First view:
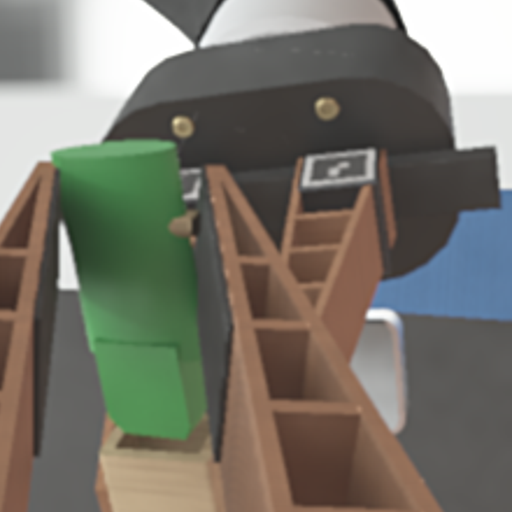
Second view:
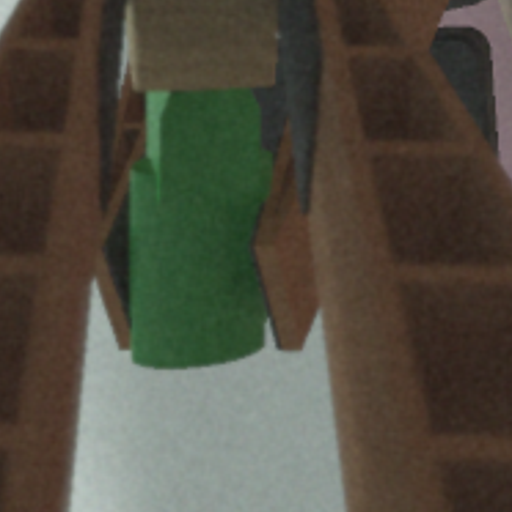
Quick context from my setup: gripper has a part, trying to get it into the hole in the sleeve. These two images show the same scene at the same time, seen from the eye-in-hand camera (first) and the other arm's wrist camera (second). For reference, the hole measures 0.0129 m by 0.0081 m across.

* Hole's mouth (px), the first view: [165, 434]
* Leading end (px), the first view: [163, 424]
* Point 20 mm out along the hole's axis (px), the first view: [138, 311]
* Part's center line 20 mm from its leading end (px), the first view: [138, 296]
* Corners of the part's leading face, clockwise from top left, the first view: [142, 410], [202, 417], [185, 439], [123, 432]
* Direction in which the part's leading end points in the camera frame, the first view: [0.19, 0.93, 0.30]
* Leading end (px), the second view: [203, 78]
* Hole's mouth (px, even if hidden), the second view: [199, 64]
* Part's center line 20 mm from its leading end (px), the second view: [201, 217]
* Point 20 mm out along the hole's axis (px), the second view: [196, 203]
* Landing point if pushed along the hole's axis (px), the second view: [204, 58]
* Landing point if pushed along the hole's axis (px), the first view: [166, 440]
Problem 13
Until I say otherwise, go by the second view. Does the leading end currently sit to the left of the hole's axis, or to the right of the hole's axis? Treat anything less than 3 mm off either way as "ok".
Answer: ok
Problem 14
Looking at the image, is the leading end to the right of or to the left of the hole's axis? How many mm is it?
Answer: 0.6 mm right
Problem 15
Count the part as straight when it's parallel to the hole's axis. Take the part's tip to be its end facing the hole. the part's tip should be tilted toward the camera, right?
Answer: yes
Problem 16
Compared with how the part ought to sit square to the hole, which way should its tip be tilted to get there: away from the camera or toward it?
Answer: Toward it
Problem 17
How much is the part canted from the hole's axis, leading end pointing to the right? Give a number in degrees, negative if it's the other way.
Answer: 0
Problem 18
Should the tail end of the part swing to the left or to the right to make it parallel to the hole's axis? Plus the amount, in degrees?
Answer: 0°
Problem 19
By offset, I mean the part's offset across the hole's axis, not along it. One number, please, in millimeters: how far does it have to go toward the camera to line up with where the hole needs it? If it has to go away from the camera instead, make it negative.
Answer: +1.6 mm
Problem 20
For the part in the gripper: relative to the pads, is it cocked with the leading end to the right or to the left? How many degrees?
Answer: 12° right
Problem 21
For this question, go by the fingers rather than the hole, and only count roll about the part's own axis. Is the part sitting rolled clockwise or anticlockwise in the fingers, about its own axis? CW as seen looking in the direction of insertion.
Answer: Clockwise
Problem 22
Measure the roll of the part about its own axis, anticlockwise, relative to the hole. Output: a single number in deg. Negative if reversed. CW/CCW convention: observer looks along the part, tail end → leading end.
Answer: -5
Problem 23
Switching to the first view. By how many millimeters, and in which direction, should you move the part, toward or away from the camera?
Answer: 1.7 mm away from the camera
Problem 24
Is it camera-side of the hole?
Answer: Yes.
